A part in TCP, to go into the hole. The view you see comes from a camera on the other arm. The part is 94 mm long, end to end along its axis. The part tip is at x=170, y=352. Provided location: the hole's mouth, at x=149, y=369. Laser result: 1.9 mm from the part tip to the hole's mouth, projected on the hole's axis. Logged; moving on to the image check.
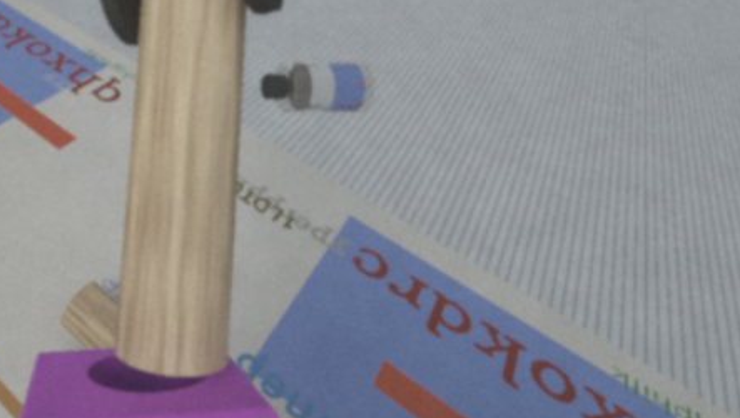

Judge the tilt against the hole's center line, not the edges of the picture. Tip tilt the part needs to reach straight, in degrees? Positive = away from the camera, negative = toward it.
-4°
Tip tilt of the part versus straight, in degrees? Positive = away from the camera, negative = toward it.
+4°
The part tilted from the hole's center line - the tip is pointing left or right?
left
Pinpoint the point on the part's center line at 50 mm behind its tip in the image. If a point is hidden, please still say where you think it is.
x=189, y=70
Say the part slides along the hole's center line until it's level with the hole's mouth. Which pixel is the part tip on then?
x=170, y=363
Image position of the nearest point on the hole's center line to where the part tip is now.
x=148, y=357
